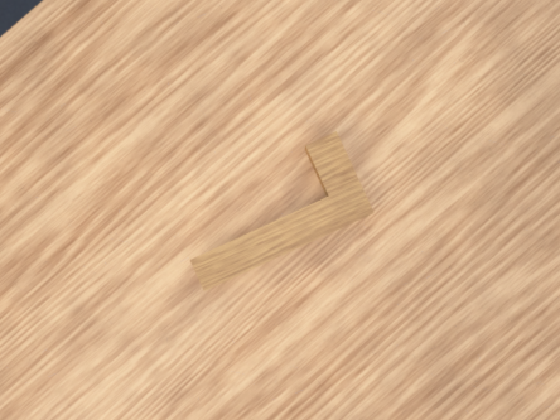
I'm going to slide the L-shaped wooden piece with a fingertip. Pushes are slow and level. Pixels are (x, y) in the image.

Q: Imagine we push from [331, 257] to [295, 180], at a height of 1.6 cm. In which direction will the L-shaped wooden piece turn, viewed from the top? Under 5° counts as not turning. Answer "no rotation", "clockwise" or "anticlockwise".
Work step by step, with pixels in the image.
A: In the image, it goes mostly up.
The center of mass is at [293, 219].
The push's line passes right of the center of mass.
Pushing up, right of the center of mass, turns it counterclockwise.
Answer: anticlockwise
